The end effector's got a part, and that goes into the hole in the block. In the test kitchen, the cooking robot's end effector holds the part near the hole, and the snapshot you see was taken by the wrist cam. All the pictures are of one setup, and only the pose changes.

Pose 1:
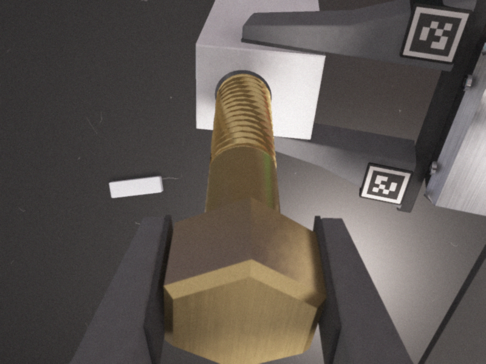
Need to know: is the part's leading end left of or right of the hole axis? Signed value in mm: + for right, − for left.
0.1
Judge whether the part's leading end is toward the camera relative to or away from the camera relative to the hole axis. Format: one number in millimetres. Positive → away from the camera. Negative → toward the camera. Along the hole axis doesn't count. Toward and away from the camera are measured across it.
-0.2
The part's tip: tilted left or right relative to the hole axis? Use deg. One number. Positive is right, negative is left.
-5
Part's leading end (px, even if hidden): (243, 97)
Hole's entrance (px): (243, 96)
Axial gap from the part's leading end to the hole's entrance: 0.9 mm

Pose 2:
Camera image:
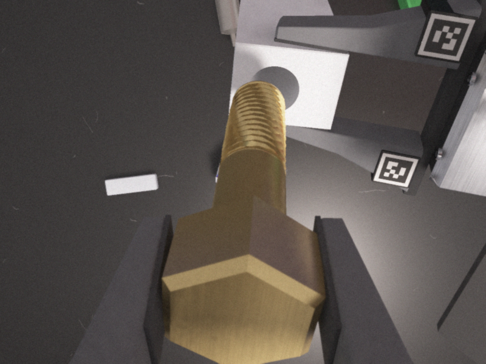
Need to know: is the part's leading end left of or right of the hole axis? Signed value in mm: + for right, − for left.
-6.2
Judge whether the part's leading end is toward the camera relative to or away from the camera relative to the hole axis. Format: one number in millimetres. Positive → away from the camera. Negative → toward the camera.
-4.9
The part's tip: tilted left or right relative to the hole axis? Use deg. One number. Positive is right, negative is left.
2
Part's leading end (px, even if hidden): (258, 104)
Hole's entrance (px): (273, 90)
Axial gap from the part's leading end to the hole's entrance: 21.1 mm

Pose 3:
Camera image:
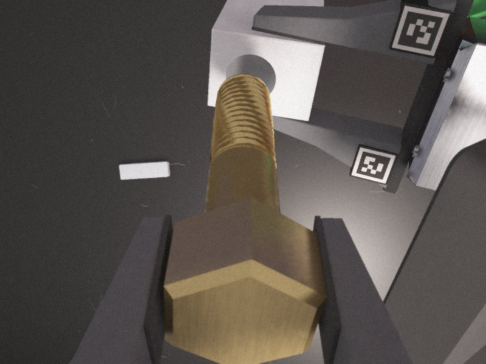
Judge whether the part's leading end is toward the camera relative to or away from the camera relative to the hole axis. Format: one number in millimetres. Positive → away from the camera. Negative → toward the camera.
-4.3
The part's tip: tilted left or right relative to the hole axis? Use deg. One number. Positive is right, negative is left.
-7
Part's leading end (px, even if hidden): (243, 97)
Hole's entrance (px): (250, 78)
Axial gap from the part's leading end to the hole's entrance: 25.3 mm

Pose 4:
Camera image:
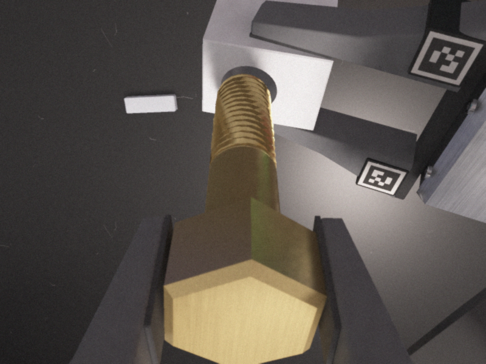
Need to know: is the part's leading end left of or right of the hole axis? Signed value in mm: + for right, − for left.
-1.3
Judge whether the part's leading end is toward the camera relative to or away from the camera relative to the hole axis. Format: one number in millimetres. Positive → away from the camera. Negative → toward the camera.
1.2
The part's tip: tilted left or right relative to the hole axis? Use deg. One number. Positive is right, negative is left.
-6
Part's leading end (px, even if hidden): (243, 97)
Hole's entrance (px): (248, 89)
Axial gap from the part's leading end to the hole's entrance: 3.7 mm

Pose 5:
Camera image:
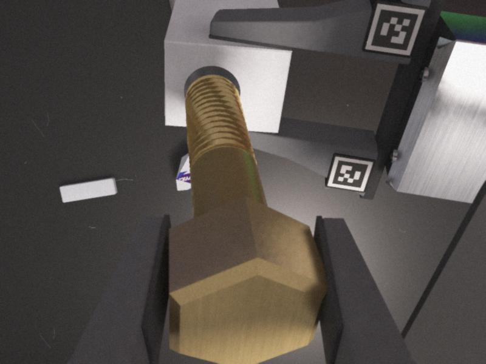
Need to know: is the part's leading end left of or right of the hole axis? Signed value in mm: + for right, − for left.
0.0
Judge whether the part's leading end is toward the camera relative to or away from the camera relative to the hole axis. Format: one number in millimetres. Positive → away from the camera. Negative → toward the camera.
0.2
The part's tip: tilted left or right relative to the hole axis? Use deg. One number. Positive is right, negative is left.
-6
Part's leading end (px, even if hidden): (212, 98)
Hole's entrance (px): (212, 92)
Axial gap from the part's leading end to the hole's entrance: 4.4 mm

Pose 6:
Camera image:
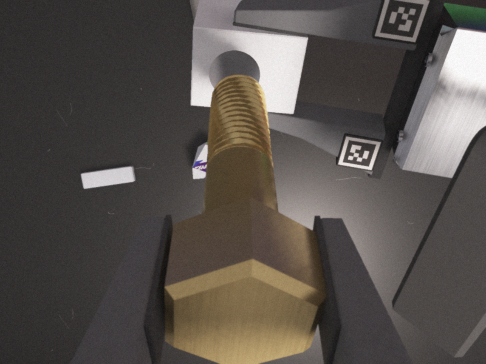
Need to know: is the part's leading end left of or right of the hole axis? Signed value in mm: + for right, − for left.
1.5
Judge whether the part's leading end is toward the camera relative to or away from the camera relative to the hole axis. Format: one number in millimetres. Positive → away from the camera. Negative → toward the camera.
-2.1
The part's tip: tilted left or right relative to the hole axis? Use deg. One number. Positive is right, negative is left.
-1
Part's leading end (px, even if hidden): (238, 97)
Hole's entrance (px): (234, 75)
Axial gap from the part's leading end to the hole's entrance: 23.6 mm
